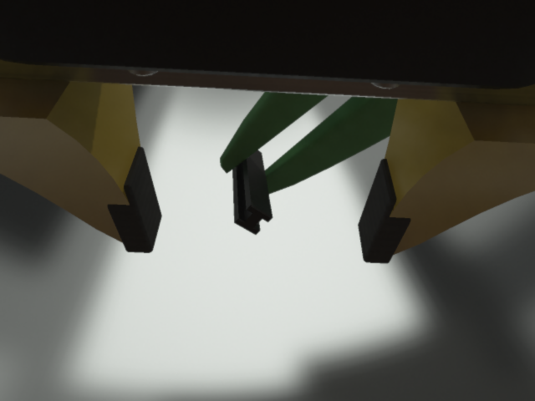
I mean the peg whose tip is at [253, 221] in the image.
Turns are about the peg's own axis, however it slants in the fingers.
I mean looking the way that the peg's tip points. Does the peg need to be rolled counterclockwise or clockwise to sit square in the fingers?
Counterclockwise
